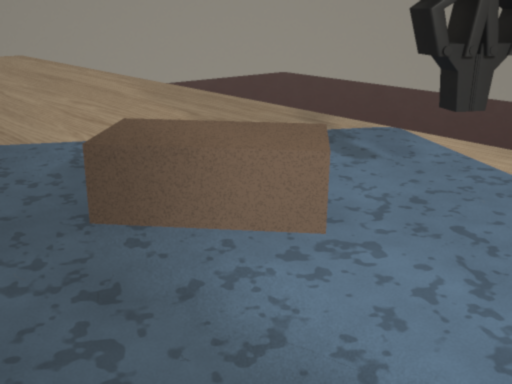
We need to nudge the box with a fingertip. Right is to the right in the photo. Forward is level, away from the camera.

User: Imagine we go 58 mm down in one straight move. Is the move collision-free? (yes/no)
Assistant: no
